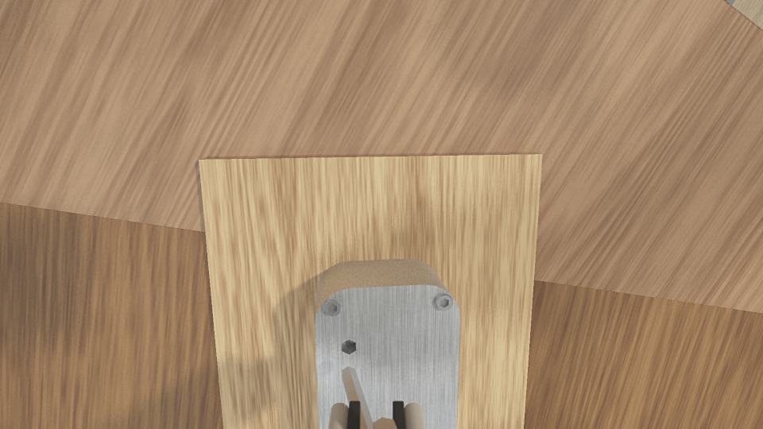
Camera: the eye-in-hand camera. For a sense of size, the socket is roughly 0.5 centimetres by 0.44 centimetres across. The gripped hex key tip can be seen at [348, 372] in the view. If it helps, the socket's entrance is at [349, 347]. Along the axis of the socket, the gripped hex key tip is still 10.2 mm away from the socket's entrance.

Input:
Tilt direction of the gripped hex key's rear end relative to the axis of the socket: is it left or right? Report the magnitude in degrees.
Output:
7° right

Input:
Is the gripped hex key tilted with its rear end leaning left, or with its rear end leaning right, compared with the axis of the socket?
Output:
Right

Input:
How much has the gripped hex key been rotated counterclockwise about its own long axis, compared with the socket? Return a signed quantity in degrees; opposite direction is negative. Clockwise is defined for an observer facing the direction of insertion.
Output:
0

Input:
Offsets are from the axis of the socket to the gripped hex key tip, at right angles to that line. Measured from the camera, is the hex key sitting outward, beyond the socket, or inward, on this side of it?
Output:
Outward

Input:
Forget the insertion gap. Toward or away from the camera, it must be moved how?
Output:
Toward the camera

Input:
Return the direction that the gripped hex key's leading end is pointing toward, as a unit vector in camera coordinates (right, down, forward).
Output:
[-0.23, -0.19, 0.95]

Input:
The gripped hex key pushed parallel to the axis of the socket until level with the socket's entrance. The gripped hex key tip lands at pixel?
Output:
[346, 354]

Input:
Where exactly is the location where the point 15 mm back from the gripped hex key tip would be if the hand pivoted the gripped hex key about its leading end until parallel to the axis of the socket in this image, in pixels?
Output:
[350, 406]

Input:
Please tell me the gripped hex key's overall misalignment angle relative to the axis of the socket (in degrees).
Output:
7
